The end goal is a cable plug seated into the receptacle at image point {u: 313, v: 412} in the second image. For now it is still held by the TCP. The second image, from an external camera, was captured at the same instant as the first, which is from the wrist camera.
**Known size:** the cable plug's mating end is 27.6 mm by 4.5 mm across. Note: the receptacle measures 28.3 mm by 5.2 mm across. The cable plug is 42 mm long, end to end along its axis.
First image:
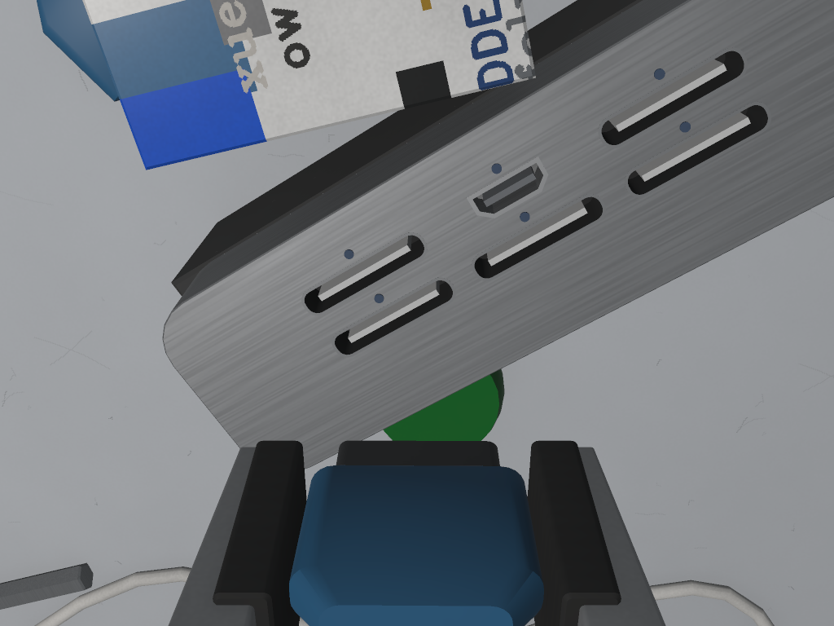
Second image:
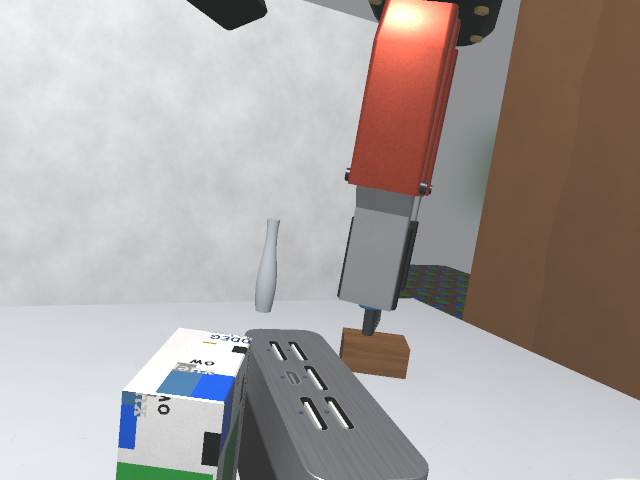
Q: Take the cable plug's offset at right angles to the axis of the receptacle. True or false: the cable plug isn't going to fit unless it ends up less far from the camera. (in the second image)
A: True

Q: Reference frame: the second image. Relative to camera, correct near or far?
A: Near

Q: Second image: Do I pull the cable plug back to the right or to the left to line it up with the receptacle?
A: left
